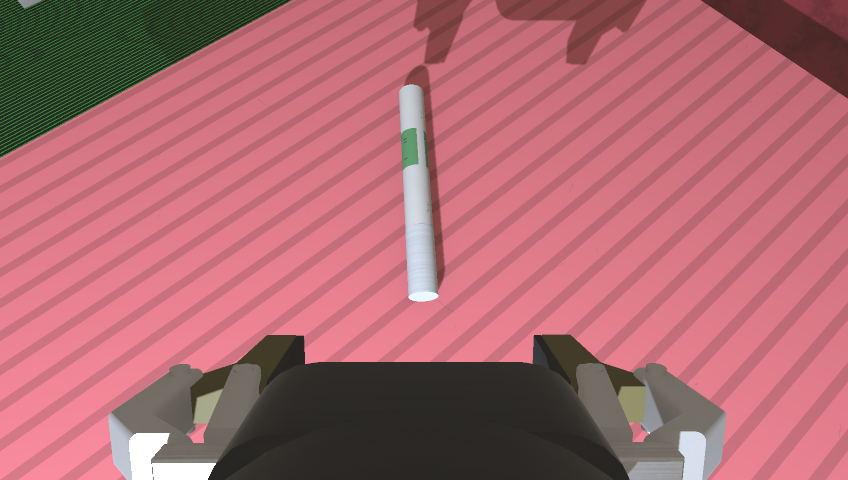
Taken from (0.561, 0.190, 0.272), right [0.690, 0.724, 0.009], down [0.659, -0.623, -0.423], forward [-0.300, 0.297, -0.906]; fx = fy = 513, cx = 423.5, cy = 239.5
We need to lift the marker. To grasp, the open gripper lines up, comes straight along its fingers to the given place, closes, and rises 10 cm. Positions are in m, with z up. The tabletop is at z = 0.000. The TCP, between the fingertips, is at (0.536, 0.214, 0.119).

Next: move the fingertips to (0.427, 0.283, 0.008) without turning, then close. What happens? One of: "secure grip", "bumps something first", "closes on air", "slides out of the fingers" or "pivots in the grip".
secure grip

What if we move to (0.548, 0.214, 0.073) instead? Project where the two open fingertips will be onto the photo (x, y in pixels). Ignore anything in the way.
(350, 401) and (532, 401)
